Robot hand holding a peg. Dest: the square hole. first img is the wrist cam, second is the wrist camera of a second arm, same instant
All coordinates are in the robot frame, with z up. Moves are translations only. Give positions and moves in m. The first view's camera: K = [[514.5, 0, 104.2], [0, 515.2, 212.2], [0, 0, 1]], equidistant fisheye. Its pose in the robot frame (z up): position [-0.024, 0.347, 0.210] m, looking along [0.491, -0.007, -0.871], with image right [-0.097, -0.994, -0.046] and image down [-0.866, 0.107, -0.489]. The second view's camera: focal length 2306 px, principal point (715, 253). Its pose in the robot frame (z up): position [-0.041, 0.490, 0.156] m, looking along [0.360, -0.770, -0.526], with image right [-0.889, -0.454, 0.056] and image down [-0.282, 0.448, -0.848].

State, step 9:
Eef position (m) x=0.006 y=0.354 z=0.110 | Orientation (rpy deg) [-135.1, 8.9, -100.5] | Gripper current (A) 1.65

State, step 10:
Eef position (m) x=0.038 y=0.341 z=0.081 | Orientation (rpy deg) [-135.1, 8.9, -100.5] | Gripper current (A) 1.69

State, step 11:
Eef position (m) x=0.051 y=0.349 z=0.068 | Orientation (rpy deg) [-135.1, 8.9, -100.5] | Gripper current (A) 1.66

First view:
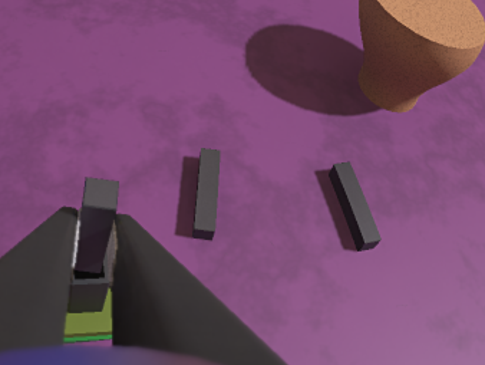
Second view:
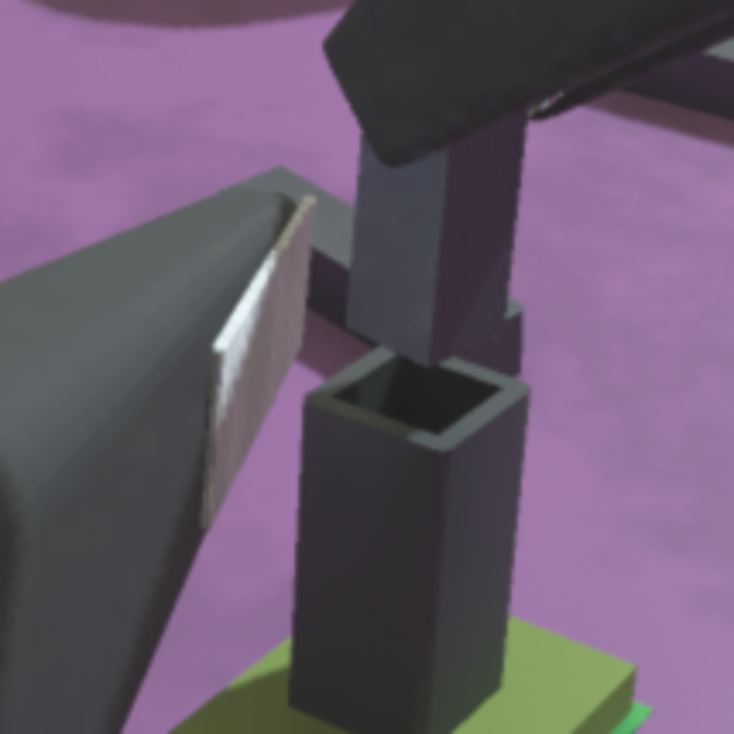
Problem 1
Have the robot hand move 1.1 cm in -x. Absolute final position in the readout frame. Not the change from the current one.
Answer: x=0.040 y=0.349 z=0.068
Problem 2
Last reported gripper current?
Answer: 1.66 A
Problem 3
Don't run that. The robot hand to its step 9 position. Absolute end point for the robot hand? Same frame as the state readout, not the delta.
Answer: x=0.006 y=0.354 z=0.110
